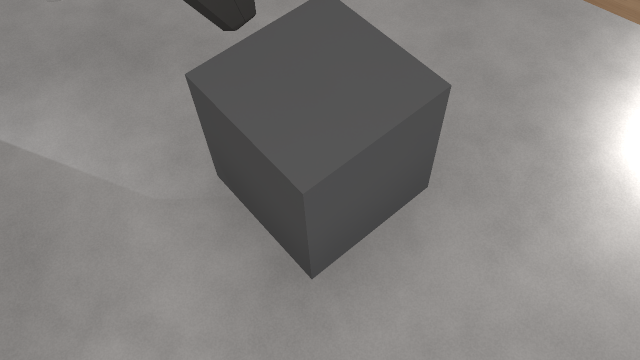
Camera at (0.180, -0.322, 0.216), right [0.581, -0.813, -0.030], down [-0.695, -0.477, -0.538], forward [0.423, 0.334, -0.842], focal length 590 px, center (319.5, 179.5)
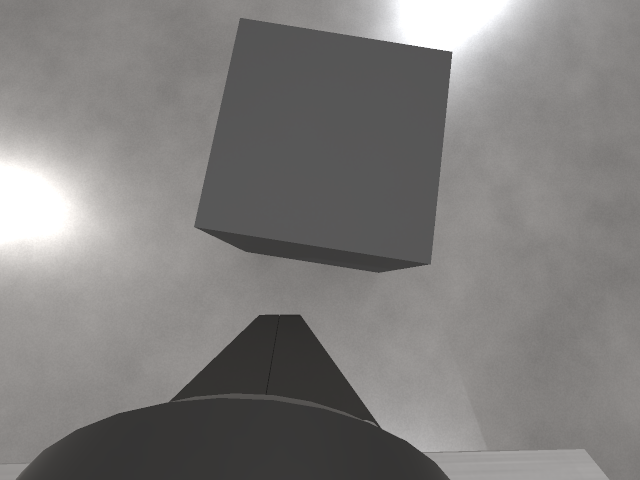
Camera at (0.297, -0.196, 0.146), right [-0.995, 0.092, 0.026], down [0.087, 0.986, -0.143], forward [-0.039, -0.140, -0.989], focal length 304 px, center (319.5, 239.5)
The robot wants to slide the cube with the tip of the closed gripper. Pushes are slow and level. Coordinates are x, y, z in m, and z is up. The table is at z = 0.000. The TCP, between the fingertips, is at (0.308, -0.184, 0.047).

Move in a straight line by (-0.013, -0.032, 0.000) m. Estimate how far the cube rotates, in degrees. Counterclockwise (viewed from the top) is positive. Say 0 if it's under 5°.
0
